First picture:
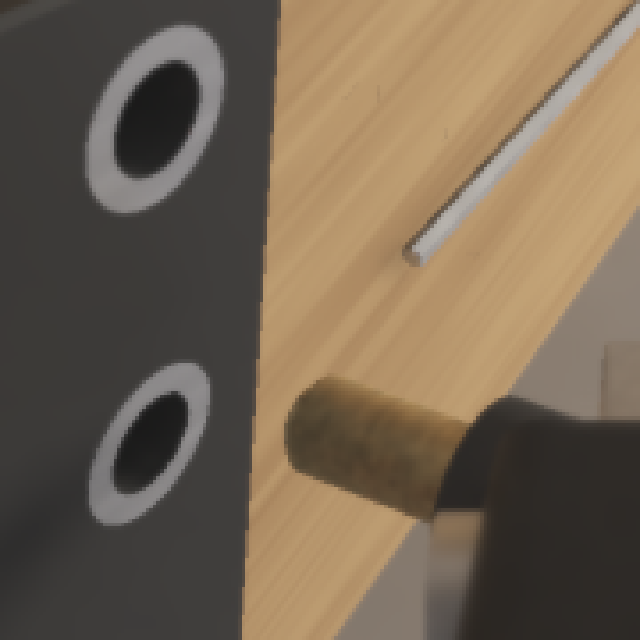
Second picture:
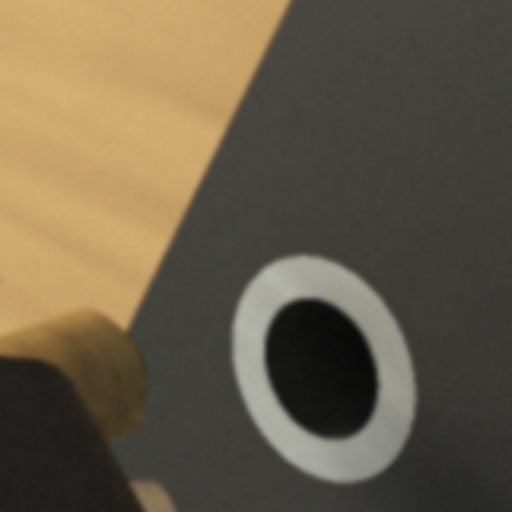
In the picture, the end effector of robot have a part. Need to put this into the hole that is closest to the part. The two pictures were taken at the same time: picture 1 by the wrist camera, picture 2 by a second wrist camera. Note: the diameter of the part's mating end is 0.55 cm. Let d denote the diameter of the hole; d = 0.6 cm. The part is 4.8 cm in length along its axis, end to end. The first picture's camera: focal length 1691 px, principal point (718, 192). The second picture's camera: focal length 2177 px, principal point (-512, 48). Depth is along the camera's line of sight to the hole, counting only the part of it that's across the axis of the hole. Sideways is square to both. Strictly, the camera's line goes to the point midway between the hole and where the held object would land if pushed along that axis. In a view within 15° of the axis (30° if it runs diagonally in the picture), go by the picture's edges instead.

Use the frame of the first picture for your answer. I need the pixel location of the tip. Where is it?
(306, 418)

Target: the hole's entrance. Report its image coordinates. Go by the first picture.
(151, 443)

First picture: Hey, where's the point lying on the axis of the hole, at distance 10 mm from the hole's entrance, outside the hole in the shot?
(306, 523)

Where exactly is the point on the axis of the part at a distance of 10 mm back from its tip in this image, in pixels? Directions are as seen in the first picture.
(466, 479)

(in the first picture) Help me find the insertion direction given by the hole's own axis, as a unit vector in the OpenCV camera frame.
[-0.89, -0.38, 0.26]

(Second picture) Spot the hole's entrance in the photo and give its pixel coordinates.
(320, 368)

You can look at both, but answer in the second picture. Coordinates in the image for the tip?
(116, 365)

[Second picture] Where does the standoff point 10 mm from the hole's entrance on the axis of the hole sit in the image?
(142, 415)

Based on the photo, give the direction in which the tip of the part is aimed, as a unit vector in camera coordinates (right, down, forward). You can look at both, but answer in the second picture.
[0.90, -0.22, 0.38]

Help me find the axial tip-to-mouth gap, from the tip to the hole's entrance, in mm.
7 mm

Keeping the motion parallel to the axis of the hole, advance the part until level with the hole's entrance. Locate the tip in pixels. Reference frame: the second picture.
(230, 337)

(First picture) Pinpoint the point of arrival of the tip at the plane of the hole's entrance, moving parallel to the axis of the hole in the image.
(205, 368)

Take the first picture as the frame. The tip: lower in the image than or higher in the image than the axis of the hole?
higher

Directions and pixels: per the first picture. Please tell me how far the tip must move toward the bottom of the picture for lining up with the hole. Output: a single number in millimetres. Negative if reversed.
5

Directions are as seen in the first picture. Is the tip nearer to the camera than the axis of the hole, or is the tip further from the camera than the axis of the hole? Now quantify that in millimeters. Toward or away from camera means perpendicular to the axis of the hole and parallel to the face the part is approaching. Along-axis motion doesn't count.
further, 1 mm

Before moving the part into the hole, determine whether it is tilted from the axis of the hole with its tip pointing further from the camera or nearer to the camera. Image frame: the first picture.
further

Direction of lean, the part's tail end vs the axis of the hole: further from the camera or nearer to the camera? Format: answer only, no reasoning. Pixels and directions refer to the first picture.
nearer

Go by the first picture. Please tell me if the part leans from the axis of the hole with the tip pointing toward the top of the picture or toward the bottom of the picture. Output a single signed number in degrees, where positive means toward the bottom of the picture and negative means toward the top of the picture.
5

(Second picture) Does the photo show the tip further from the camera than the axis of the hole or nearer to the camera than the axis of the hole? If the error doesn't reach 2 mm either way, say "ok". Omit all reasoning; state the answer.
further

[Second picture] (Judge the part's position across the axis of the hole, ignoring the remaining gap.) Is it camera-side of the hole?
No.
